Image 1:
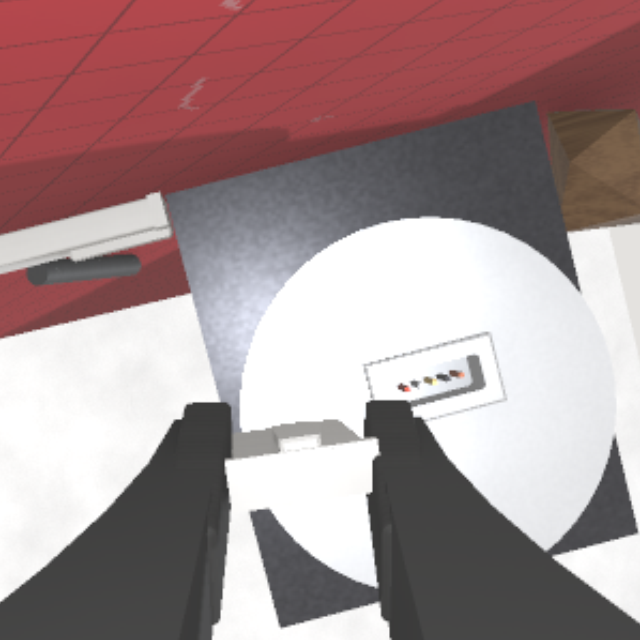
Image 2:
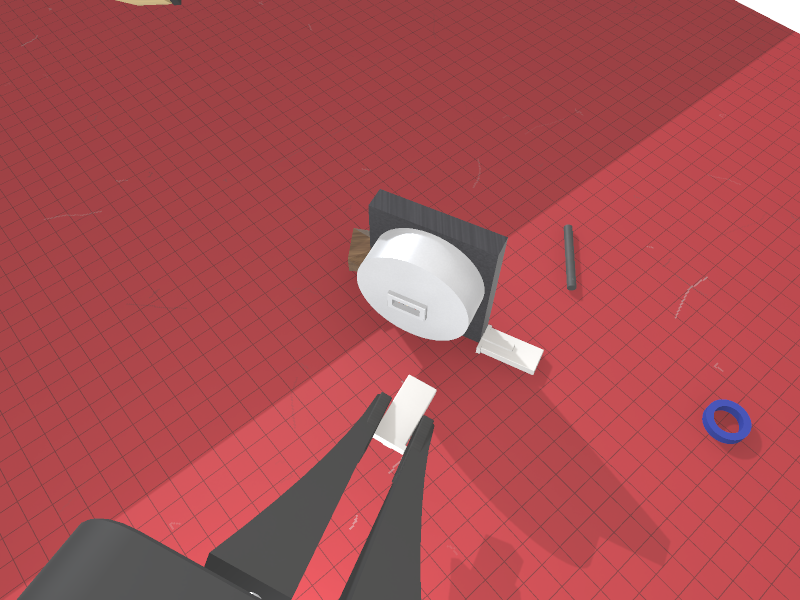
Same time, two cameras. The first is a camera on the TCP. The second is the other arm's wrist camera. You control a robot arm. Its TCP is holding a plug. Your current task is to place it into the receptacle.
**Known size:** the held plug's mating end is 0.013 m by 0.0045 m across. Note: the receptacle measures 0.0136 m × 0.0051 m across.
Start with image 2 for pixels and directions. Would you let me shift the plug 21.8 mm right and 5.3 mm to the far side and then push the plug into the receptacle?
Not yet. That move goes the wrong way. Tilt the plug's back end 2 deg right, pivoting on its tip. Roll it 6 deg counterclockwise, as seen from its back end. Shift the plug 21.8 mm left and 5.3 mm to the far side. Then push it straight in.
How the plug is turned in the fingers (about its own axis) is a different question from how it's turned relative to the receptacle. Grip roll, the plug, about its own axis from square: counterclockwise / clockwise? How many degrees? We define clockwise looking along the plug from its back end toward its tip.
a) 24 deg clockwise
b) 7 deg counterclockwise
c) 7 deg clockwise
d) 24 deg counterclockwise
b
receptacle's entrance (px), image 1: (436, 382)
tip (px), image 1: (286, 444)
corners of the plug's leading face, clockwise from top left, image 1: (228, 433), (338, 417), (344, 455), (234, 471)
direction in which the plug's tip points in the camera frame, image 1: [-0.09, -0.08, 0.99]
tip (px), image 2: (422, 384)
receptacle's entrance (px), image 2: (405, 308)
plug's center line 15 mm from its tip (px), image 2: (404, 413)
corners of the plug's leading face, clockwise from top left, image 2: (409, 373), (437, 389), (435, 394), (407, 378)
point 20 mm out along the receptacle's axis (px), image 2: (384, 343)
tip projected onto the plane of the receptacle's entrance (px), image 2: (452, 327)
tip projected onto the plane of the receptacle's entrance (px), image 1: (282, 425)
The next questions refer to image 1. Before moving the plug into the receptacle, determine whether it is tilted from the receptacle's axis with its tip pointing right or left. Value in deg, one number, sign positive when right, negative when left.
-2
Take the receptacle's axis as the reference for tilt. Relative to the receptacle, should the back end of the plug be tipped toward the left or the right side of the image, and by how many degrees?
Toward the left side, 2 degrees
